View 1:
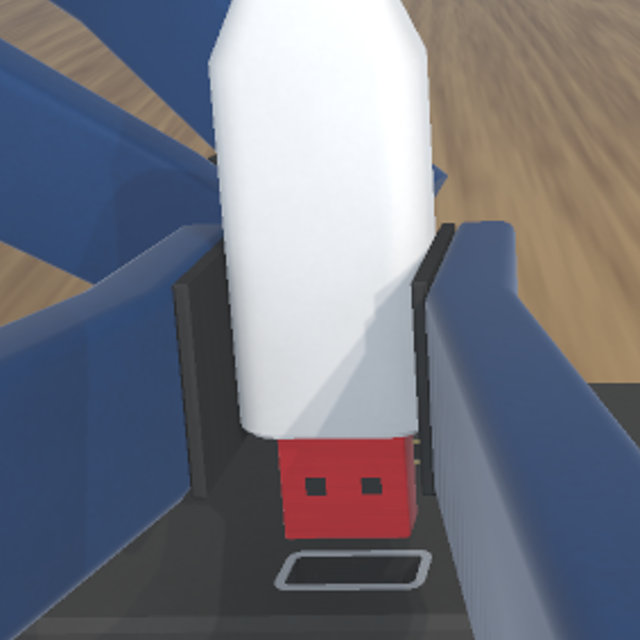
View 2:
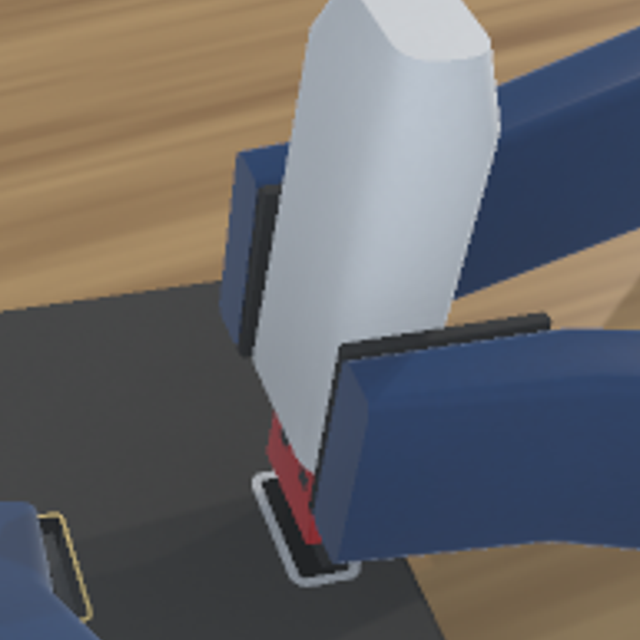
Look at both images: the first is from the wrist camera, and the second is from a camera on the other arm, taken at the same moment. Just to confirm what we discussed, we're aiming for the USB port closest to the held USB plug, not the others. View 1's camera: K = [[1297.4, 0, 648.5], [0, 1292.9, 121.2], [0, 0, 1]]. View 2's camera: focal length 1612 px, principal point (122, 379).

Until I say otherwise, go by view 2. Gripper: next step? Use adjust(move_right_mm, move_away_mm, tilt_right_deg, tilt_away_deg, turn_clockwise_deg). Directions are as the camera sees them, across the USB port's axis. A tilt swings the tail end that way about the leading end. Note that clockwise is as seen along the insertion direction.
adjust(0.2, 0.1, -1, -1, 0)
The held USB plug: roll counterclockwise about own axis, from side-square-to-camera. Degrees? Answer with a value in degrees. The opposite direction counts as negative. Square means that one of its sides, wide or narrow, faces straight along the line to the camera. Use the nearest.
29
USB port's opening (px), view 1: (354, 569)
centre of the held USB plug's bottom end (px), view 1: (352, 527)
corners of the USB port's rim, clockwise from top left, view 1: (297, 556), (423, 555), (414, 583), (283, 585)
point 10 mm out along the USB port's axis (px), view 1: (348, 476)
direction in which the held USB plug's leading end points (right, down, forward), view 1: [0.01, 0.97, 0.24]
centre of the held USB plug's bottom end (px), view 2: (307, 494)
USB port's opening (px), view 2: (304, 524)
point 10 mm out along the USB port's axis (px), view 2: (317, 455)
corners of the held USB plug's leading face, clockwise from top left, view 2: (265, 452), (308, 445), (352, 539), (306, 546)
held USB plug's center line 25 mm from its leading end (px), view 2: (352, 298)
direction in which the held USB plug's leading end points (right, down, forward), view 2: [-0.07, 0.71, 0.70]
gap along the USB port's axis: 4.5 mm
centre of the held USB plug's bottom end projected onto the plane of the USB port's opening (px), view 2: (301, 524)
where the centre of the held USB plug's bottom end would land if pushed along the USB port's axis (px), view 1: (355, 568)
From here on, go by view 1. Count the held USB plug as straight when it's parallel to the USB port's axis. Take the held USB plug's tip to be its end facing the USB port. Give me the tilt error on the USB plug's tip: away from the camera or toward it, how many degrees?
Away from the camera, 2°
